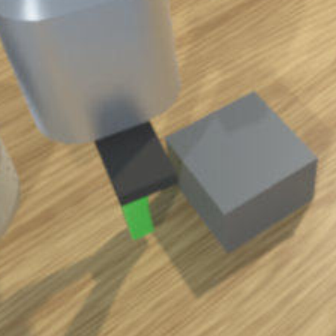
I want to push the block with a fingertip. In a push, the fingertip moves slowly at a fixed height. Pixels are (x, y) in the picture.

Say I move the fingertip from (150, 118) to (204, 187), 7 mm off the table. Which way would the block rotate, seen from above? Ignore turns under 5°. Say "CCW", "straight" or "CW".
CCW
